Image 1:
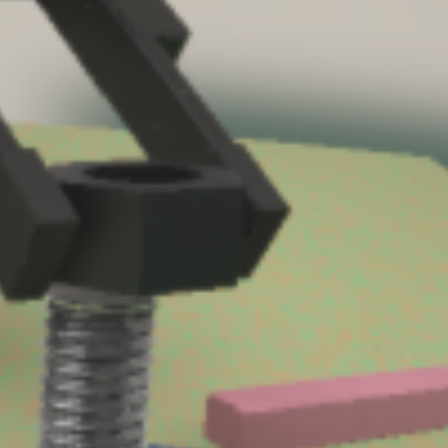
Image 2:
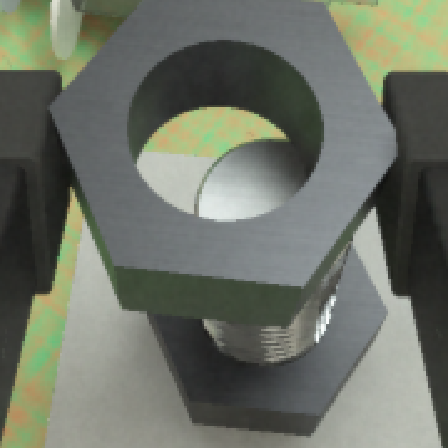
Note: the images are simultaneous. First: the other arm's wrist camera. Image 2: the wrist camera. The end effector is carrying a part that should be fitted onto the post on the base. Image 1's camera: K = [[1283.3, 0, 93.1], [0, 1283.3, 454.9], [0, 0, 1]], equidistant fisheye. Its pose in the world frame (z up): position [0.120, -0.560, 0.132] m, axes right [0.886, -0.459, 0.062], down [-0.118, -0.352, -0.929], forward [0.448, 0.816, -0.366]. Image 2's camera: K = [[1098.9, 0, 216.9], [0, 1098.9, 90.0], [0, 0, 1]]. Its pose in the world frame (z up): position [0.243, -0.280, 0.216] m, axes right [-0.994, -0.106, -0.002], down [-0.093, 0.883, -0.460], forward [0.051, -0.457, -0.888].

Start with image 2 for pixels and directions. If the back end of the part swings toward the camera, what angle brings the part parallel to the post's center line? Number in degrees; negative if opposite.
-1

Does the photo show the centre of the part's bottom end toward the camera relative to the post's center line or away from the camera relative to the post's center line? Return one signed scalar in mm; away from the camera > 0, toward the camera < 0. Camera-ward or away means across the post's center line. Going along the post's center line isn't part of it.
1.6

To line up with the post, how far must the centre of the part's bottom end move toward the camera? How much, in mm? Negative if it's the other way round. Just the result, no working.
1.6

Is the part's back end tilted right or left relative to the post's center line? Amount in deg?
Right, 2°
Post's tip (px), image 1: (101, 290)
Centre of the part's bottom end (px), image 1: (140, 271)
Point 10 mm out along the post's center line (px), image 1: (104, 242)
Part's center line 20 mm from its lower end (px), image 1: (143, 175)
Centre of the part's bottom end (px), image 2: (219, 185)
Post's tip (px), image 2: (275, 208)
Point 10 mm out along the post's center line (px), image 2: (278, 181)
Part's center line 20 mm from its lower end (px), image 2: (225, 127)
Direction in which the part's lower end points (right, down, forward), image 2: [-0.03, 0.44, 0.90]
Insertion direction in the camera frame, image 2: [0.00, 0.46, 0.89]
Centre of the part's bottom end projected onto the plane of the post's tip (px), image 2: (219, 195)
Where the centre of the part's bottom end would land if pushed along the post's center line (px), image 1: (139, 289)
